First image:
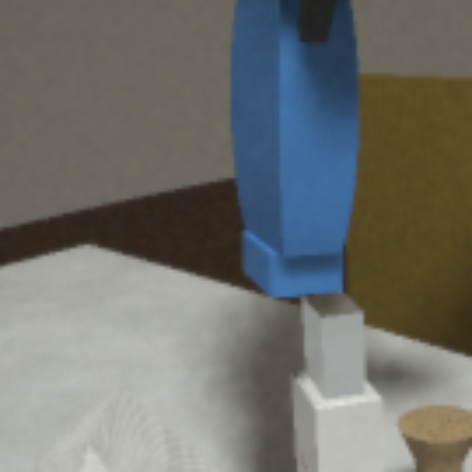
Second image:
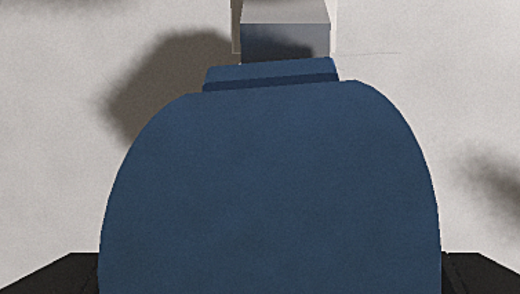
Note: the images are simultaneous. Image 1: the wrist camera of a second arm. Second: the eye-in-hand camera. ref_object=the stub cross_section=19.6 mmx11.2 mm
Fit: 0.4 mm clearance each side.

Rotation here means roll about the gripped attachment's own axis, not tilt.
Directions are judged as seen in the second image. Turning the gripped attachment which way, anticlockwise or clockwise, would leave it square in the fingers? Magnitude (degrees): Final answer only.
5 deg clockwise
